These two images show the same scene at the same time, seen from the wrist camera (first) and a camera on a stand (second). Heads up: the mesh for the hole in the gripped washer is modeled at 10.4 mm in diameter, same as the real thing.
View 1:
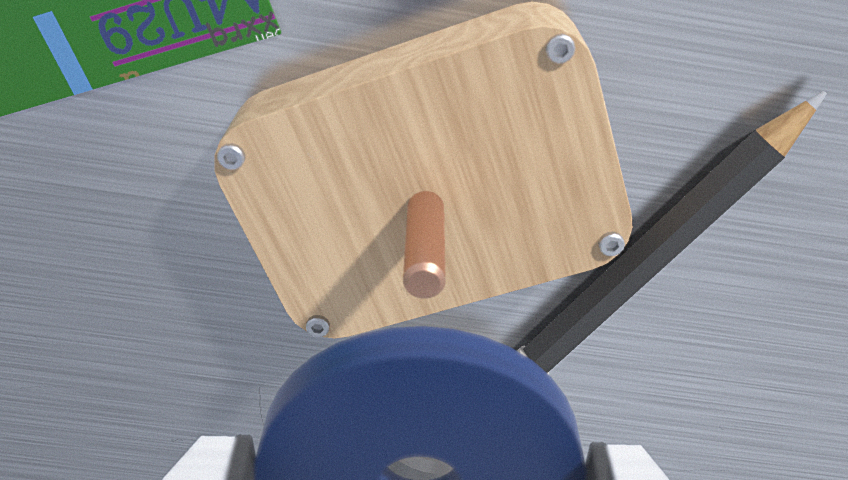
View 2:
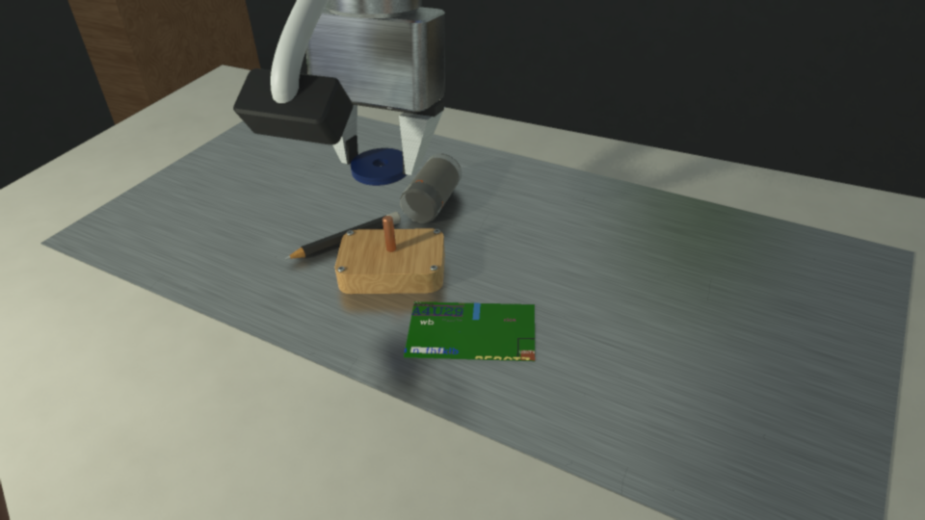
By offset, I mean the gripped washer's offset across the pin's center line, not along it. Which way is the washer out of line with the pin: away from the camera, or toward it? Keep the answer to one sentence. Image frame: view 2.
It is out of line toward the camera.
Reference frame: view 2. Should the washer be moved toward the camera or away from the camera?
away from the camera
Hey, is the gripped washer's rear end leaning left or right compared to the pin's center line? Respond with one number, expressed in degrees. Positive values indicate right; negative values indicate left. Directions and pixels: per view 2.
0
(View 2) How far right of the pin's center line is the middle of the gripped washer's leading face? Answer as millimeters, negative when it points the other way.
-0.4
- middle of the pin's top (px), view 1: (424, 283)
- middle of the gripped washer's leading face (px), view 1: (420, 451)
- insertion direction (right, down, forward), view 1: [0.01, -0.50, 0.86]
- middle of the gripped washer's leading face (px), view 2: (381, 170)
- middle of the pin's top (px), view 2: (387, 217)
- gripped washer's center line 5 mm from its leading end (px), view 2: (380, 163)
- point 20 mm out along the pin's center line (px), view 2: (384, 194)
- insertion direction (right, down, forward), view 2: [0.04, 0.78, 0.62]
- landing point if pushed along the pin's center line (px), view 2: (387, 218)
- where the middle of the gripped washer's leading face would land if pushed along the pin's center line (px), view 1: (424, 280)
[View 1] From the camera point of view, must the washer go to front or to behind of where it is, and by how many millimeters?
To behind, 0.7 mm
